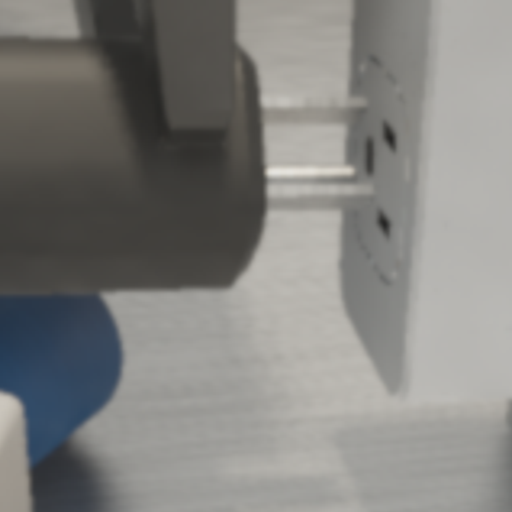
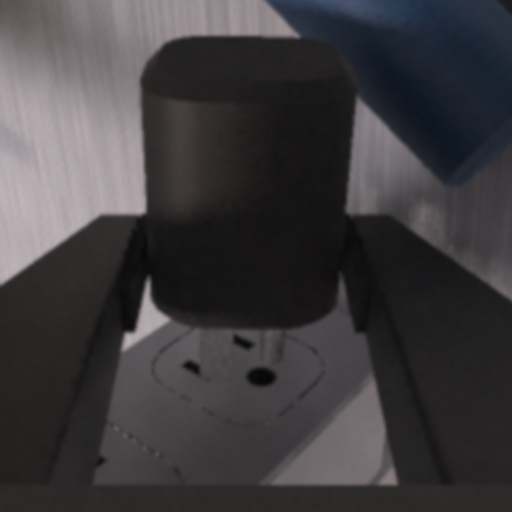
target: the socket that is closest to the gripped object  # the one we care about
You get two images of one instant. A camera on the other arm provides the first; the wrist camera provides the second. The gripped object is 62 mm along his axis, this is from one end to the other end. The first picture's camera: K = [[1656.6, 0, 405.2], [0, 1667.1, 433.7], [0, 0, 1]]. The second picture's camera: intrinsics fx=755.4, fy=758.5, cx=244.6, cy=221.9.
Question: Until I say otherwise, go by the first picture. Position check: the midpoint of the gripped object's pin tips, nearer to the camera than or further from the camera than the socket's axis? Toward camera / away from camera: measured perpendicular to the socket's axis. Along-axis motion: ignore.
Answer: further
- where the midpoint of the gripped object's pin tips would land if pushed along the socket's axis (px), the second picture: (242,367)
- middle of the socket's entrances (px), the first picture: (378,169)
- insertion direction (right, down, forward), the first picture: [0.97, -0.05, 0.25]
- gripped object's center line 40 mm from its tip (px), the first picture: (79,168)
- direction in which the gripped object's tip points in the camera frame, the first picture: [0.97, -0.05, 0.23]
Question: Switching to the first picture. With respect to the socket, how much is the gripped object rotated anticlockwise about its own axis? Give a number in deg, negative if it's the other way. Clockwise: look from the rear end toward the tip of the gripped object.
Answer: 39
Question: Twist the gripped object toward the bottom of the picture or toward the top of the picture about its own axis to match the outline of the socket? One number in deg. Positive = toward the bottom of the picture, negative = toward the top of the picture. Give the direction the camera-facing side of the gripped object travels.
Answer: 39
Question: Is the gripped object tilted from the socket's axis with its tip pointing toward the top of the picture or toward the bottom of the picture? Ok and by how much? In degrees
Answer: 0 degrees
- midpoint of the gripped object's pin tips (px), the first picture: (361,166)
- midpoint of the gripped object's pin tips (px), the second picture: (242,358)
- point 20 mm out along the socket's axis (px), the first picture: (240,170)
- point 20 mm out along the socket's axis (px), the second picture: (238,281)
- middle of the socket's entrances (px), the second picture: (238,364)
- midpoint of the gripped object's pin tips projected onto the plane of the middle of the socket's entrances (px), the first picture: (376,166)
